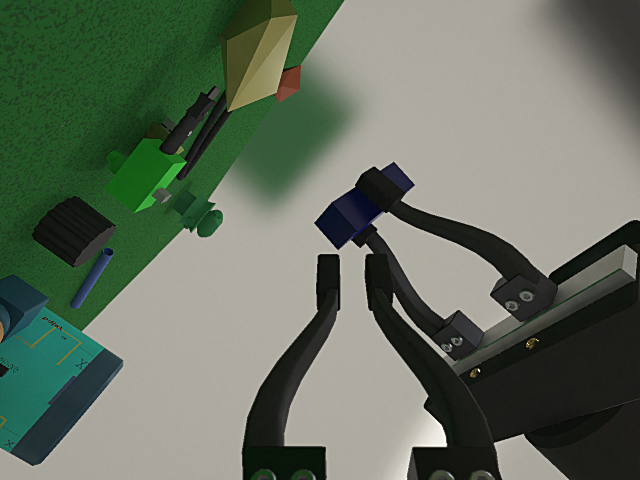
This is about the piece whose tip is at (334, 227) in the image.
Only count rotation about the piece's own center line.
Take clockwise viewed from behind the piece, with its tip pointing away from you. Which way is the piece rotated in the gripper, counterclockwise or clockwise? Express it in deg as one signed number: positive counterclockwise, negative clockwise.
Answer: 8
